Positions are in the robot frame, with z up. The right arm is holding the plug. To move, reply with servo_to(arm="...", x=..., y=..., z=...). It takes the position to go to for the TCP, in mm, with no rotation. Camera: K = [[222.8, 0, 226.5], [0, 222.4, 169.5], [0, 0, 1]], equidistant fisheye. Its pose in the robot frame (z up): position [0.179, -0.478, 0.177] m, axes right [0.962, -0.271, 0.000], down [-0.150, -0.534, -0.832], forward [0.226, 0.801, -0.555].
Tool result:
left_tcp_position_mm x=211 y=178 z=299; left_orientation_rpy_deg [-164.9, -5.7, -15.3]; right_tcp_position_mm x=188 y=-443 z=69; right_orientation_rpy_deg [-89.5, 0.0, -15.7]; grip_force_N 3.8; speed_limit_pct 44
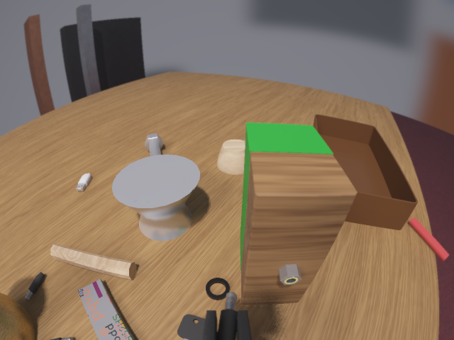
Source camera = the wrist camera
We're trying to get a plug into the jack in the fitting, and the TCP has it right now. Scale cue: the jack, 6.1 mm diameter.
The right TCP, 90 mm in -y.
servo_to(arm="right", x=188, y=-533, z=69)

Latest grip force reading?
3.8 N
